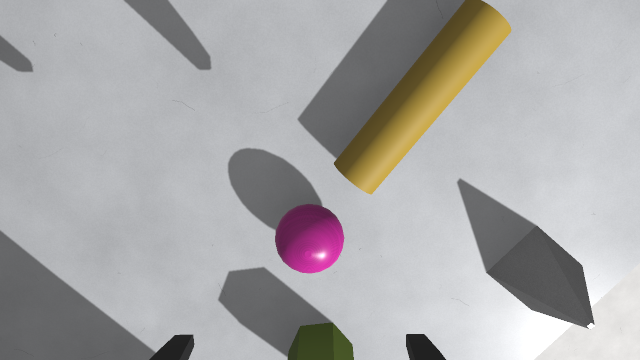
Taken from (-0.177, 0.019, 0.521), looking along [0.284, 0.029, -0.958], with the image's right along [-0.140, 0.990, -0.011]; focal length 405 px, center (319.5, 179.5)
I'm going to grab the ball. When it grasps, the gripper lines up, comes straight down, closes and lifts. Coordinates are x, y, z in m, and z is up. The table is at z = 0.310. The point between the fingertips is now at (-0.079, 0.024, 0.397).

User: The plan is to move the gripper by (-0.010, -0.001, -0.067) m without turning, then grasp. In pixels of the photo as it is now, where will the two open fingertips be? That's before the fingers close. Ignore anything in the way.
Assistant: (233, 236) and (383, 235)

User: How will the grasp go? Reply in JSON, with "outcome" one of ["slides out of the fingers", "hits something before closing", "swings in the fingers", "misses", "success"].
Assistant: {"outcome": "success"}
